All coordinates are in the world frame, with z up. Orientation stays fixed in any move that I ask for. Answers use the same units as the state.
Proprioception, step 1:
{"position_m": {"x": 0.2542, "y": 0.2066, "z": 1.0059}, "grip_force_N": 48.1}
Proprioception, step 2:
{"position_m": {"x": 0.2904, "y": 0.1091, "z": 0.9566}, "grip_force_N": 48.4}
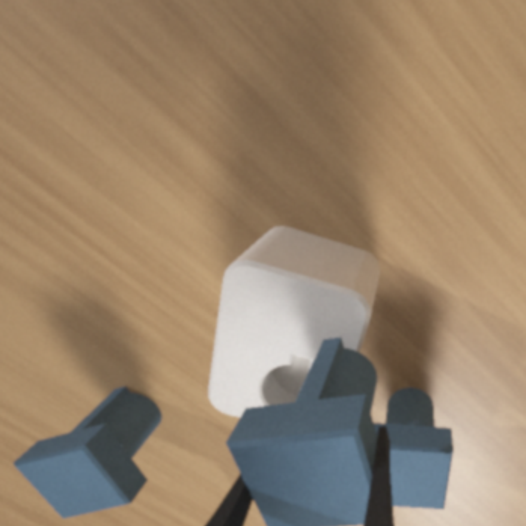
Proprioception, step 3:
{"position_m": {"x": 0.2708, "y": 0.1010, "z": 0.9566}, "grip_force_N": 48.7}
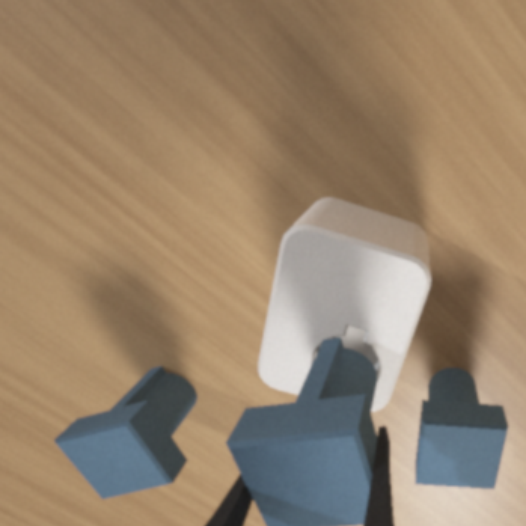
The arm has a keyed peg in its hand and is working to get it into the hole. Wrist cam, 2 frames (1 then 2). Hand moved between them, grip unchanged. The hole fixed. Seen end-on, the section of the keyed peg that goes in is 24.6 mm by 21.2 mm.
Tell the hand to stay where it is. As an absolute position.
{"x": 0.2708, "y": 0.1010, "z": 0.9566}
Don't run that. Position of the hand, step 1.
{"x": 0.2542, "y": 0.2066, "z": 1.0059}
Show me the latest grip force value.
48.7 N
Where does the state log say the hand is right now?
{"x": 0.2708, "y": 0.1010, "z": 0.9566}
